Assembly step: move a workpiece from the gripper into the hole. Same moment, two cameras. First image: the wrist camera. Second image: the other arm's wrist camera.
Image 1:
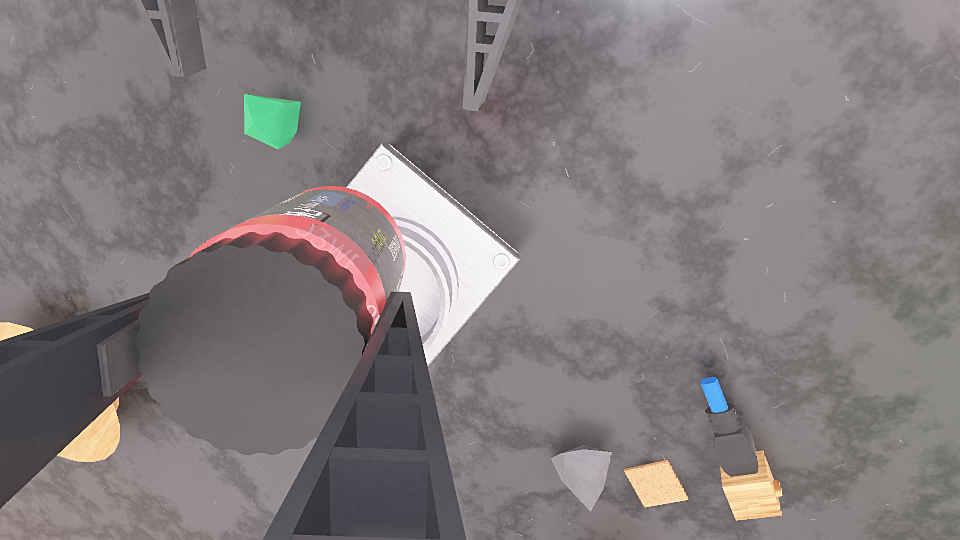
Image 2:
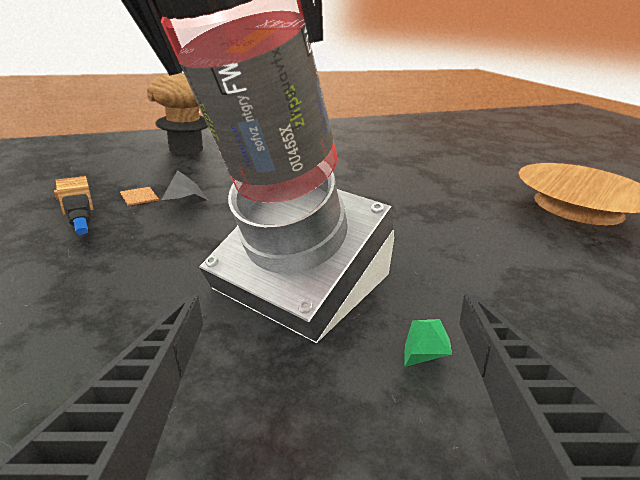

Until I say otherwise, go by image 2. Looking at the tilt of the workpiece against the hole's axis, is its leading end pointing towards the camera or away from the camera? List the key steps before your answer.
Leading end at (286, 171)
50 mm back along its center line: (245, 50)
If it were straight, that would be at (251, 54)
The difference has a component of 6.0 px away from the camera
At about 1.31 px/mm, that's 6.0 / 1.31 = 4.6 mm
Its tail end leans asin(4.6 / 50) = 5° that way, so its leading end points towards the camera
Final answer: towards
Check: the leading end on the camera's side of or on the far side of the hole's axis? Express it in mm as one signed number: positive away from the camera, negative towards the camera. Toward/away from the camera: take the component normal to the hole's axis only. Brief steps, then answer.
Image 2: leading end at (286, 171), hole at (280, 187)
Image 1: leading end at (336, 255), hole at (375, 302)
Let g be the gap along the axis, d the offset away from image 2's camera, and s the offset to the right in image 2
s ≈ 4.4 mm
In image 2 it looks 5.3 mm out along the axis: 0.77 g + 0.64 d - 0.01 s = 5.3
In image 1 it looks -18.7 mm across the axis (right is positive): 0.73 d - 0.69 s = -18.7
Solving: g = 24.8 mm, d = -21.5 mm
Final answer: -21.5
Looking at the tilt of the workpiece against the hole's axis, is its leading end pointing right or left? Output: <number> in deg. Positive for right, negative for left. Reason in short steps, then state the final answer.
Leading end at (286, 171)
50 mm back along its center line: (245, 50)
If it were straight, that would be at (251, 54)
The difference has a component of 4.6 px left
At about 3.03 px/mm, that's 4.6 / 3.03 = 1.5 mm
Its tail end leans asin(1.5 / 50) = 2° that way, so its leading end points right
Final answer: 2
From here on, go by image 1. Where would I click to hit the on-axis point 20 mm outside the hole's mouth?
(365, 316)
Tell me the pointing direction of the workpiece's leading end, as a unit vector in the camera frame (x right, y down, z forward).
[-0.04, -0.25, 0.97]
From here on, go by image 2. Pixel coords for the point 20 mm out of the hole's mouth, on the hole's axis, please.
(270, 154)
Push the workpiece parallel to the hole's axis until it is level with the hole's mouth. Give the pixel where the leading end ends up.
(299, 213)
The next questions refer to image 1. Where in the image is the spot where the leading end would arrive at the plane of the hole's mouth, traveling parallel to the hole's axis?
(353, 245)
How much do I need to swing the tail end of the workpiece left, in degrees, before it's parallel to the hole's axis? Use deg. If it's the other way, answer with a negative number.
2
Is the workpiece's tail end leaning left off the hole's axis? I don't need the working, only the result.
no
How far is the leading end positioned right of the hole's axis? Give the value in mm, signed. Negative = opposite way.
-7.3
